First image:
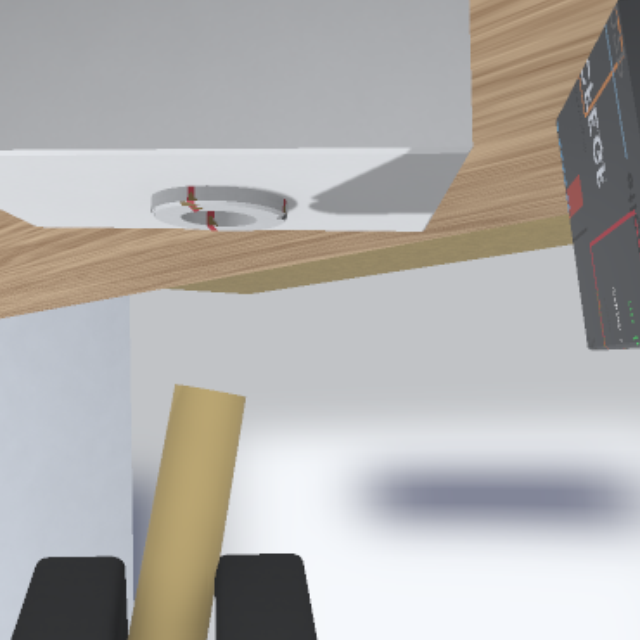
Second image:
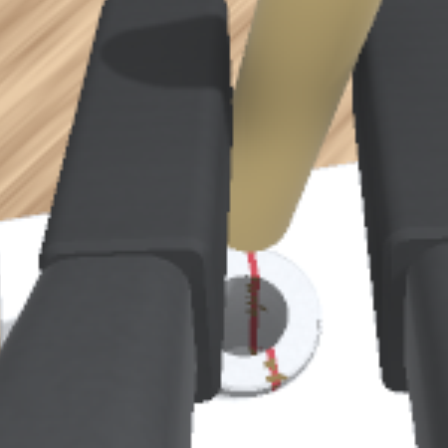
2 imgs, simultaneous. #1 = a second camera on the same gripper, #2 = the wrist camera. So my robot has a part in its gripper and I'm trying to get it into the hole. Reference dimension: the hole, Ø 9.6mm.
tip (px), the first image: (210, 390)
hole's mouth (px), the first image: (218, 219)
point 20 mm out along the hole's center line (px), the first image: (211, 381)
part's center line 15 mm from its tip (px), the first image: (188, 519)
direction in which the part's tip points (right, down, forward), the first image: [0.17, -0.95, 0.25]
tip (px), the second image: (247, 210)
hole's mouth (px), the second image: (245, 315)
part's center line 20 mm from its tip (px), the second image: (279, 115)
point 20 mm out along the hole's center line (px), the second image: (247, 234)
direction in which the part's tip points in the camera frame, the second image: [-0.21, 0.55, 0.81]
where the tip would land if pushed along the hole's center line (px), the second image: (246, 297)
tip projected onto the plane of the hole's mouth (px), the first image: (218, 222)
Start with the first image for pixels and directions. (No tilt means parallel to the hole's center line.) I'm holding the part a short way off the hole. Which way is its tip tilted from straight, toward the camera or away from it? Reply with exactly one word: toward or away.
away
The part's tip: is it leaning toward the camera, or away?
away
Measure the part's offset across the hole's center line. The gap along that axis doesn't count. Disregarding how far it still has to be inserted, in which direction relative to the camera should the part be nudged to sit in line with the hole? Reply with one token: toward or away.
toward
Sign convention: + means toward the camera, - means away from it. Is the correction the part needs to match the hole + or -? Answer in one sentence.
The correction is +.
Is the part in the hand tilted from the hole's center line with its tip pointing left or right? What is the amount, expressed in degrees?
7° right
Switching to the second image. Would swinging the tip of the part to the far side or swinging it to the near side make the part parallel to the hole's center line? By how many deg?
3° to the near side
